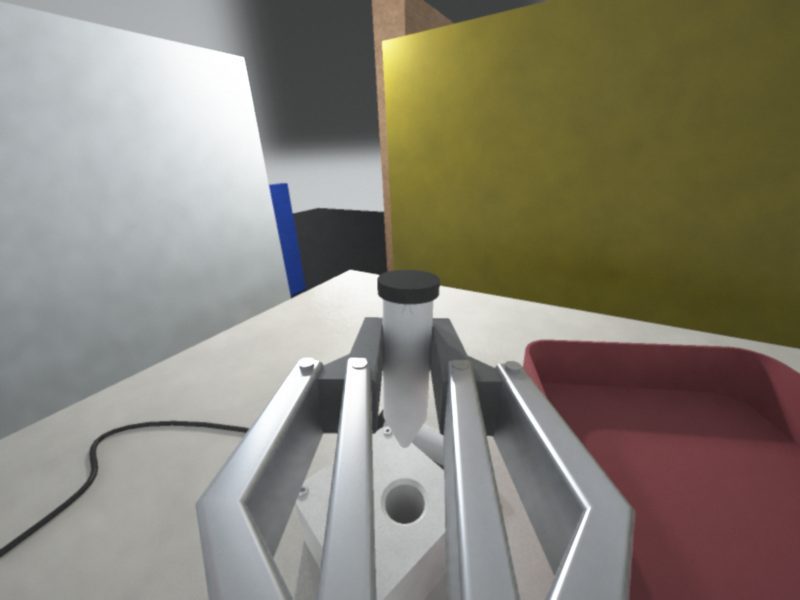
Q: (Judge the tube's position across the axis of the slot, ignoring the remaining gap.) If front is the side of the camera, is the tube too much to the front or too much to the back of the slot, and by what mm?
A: Too much to the back, 1.7 mm.

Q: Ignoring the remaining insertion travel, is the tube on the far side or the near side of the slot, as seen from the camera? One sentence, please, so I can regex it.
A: It is on the far side.

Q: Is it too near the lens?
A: No

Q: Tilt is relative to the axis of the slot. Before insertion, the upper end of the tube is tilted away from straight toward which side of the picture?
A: Right

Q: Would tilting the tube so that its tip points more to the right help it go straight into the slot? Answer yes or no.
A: yes

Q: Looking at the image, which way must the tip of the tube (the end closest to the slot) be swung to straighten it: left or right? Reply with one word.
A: right

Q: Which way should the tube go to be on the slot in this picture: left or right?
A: left

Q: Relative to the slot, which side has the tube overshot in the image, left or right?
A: Right

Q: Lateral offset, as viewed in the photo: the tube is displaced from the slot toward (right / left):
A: Right

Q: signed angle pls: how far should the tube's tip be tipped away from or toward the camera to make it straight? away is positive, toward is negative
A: +3°

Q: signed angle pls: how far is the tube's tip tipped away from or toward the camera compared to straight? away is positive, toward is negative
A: -3°

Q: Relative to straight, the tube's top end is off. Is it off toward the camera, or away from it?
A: away
